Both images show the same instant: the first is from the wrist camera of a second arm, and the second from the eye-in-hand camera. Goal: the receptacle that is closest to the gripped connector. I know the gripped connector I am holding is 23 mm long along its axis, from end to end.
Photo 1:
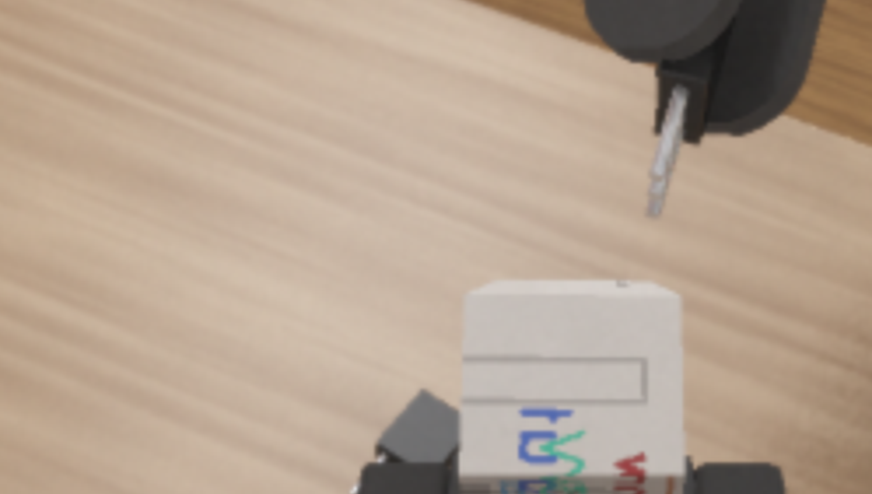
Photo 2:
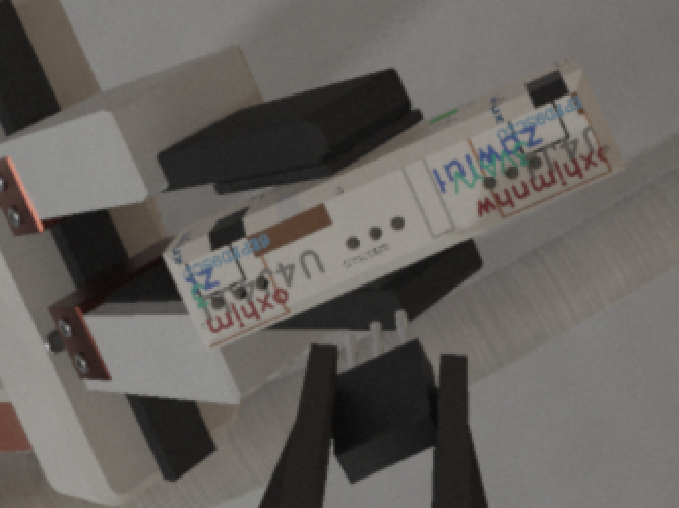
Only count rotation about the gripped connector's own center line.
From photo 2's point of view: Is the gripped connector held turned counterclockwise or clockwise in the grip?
Counterclockwise
